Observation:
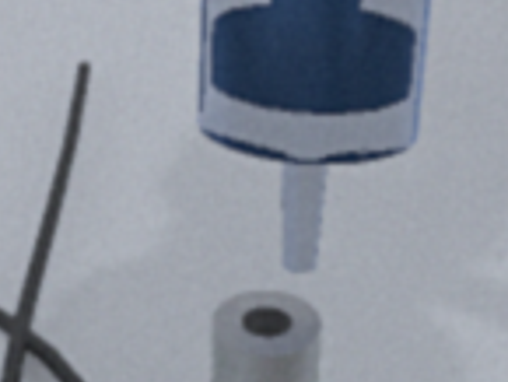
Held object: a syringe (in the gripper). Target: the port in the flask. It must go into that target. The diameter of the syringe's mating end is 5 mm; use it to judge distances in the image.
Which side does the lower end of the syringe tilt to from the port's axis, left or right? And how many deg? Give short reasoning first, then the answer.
Lower end at x=298, y=265
30 mm back along its center line: x=315, y=4
If it were straight, that would be at x=312, y=17
The difference has a component of 3.2 px right
At about 9.78 px/mm, that's 3.2 / 9.78 = 0.3 mm
Its top leans asin(0.3 / 30) = 1° that way, so its lower end points left
=> left, 1°
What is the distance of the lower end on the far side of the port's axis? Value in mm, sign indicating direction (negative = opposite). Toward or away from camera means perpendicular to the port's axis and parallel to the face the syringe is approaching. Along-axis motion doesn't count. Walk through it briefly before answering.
Lower end at x=298, y=265, port at x=266, y=321
Gap along the axis ≈ 4.9 mm
Pushed straight in, it lands at x=297, y=301
Its miss has a component of 21.9 px away from the camera
Scale that way ≈ 5.23 px/mm
Offset = 21.9 / 5.23 = 4.2 mm
=> 4.2
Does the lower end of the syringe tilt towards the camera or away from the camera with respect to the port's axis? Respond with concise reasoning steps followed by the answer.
Lower end at x=298, y=265
30 mm back along its center line: x=315, y=4
If it were straight, that would be at x=312, y=17
The difference has a component of 15.5 px away from the camera
At about 3.73 px/mm, that's 15.5 / 3.73 = 4.2 mm
Its top leans asin(4.2 / 30) = 8° that way, so its lower end points towards the camera
=> towards
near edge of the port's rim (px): x=265, y=337
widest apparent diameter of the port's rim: 52 px
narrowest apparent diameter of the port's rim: 31 px
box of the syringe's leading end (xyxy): [281, 257, 316, 273]
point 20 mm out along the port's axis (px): x=273, y=165
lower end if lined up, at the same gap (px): x=268, y=285
